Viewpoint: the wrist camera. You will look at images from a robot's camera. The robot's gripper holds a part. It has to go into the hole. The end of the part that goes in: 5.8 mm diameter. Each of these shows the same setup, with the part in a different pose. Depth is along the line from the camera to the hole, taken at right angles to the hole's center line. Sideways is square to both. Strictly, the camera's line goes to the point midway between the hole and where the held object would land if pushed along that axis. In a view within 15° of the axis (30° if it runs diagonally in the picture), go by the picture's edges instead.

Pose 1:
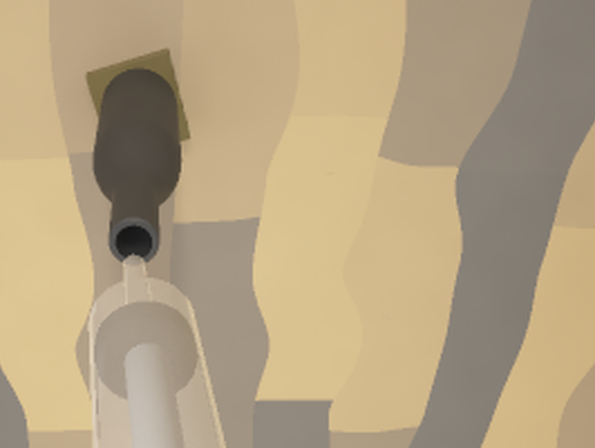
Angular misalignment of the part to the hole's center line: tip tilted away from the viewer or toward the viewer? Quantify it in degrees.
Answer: away, 0.1°

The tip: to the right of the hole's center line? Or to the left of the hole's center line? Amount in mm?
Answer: right, 0.2 mm
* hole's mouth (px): [133, 242]
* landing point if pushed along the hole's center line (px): [134, 248]

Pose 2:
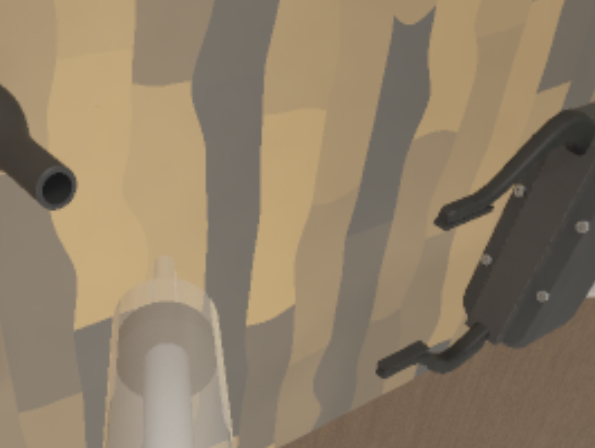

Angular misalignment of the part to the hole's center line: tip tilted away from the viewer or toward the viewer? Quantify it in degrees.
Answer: away, 25.3°

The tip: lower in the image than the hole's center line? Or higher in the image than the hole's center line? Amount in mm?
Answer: higher, 2.7 mm
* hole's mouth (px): [57, 188]
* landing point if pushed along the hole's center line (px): [69, 185]

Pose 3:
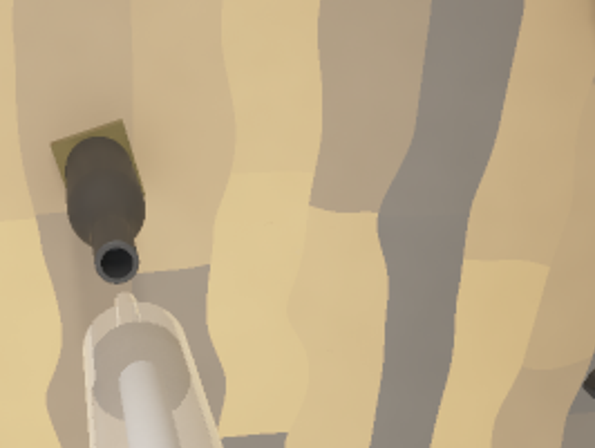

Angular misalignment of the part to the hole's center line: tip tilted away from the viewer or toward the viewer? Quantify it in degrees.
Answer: 0.0°
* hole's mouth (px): [117, 263]
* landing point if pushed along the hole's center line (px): [116, 258]

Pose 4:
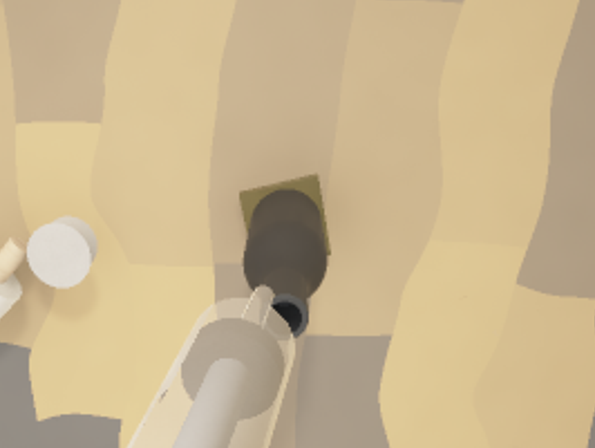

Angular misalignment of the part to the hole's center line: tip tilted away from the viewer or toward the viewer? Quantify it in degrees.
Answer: toward, 6.2°

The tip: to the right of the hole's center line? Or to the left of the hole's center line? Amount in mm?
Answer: left, 5.1 mm
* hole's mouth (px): [284, 318]
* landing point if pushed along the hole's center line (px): [264, 284]

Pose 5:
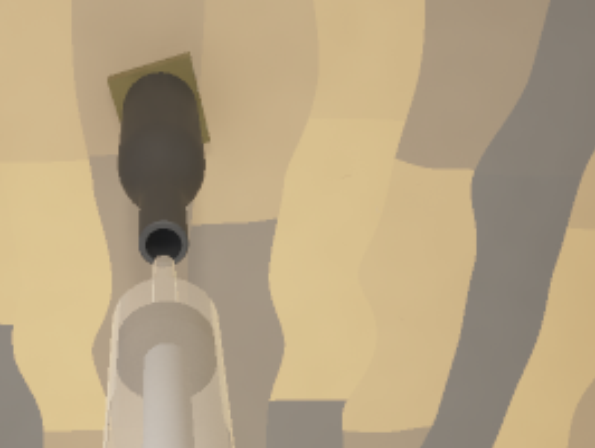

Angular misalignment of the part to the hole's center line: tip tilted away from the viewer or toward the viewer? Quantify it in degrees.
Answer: 0.0°

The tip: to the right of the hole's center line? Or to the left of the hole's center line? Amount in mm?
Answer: 0.0 mm
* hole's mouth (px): [163, 245]
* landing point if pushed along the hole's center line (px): [163, 245]

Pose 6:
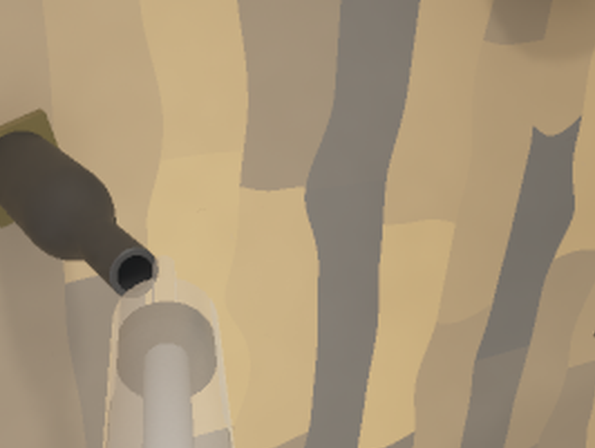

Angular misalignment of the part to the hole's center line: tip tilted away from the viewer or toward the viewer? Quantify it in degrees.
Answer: away, 11.8°

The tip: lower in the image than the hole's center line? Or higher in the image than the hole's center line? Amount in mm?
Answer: higher, 5.8 mm
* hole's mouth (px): [135, 273]
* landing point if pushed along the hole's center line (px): [162, 262]

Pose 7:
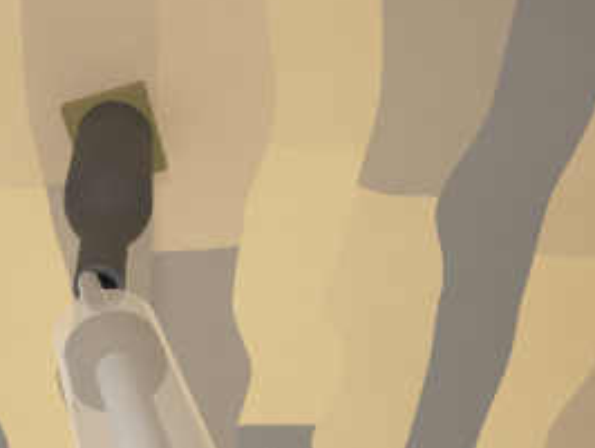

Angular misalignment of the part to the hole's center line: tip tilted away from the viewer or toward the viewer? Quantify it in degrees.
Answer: away, 4.7°

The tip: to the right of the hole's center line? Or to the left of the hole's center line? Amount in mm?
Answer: left, 2.7 mm
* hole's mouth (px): [99, 289]
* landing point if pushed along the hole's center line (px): [88, 279]

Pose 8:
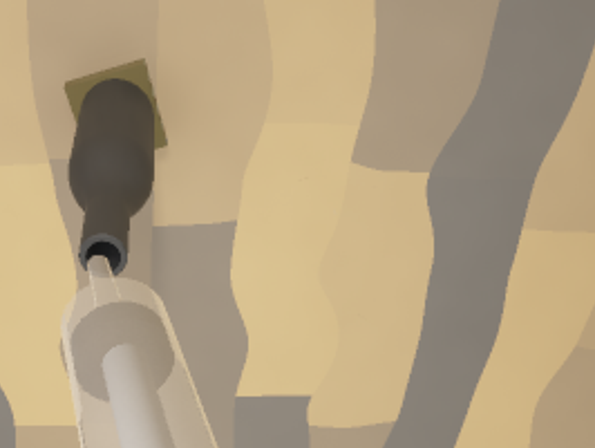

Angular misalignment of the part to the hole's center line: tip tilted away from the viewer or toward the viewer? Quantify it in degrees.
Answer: away, 2.2°

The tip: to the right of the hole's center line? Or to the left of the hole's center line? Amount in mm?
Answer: left, 1.1 mm
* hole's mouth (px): [103, 257]
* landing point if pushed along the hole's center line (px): [101, 234]
